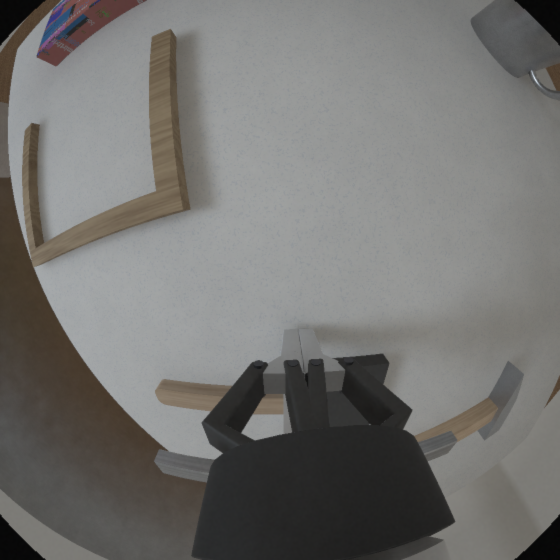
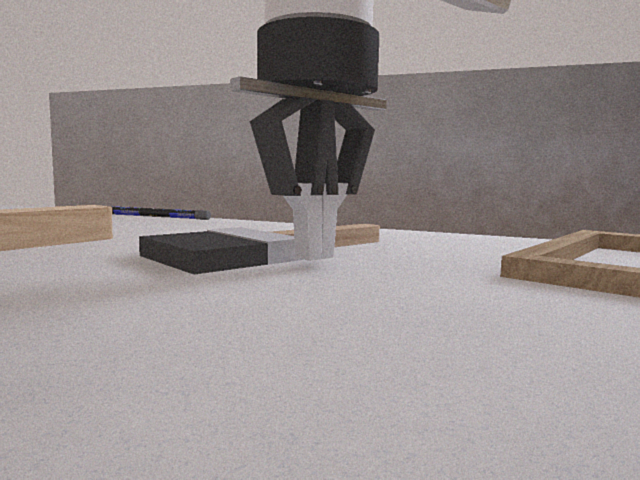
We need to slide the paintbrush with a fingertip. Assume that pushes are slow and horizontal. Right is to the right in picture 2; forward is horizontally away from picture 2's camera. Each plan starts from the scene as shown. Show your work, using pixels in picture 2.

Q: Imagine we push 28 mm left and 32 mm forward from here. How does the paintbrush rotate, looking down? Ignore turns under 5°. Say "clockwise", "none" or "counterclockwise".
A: Center of mass: (259, 243)
Path: (314, 257) to (268, 247)
Looking along the push, its line passes 1 mm left of the center of mass.
That leaves almost no lever to turn it.
Answer: none

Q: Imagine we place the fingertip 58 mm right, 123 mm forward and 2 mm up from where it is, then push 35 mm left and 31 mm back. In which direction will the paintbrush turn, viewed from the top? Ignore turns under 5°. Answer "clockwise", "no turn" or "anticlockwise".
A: Center of mass: (259, 243)
Path: (389, 228) to (347, 233)
The line of the push goes through the center of mass.
That leaves almost no lever to turn it.
Answer: no turn

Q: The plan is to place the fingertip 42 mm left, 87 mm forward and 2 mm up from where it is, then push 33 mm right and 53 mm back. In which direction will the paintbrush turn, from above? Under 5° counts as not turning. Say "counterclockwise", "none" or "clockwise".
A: Center of mass: (259, 243)
Path: (257, 232) to (301, 243)
Looking along the push, its line passes 19 mm left of the center of mass.
Pushing on the left turns it clockwise.
Answer: clockwise

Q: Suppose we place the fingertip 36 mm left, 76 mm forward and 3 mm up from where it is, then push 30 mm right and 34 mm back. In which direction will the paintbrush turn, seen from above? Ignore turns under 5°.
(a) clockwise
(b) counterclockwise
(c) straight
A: Center of mass: (259, 243)
Path: (263, 233) to (305, 240)
Looking along the push, its line passes 22 mm left of the center of mass.
Pushing on the left turns it clockwise.
Answer: a

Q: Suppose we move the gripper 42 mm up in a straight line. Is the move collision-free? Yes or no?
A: Path of the gripper's tip: (314, 257) to (315, 180)
Height above the table: 5 mm to 47 mm
Nothing is in the way.
Answer: Yes

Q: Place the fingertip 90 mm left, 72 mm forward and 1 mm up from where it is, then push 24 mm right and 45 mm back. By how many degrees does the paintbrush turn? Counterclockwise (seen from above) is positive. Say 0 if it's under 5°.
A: Center of mass: (259, 243)
Path: (183, 236) to (204, 246)
Looking along the push, its line passes 34 mm right of the center of mass.
Pushing on the right turns it counterclockwise.
Answer: 16
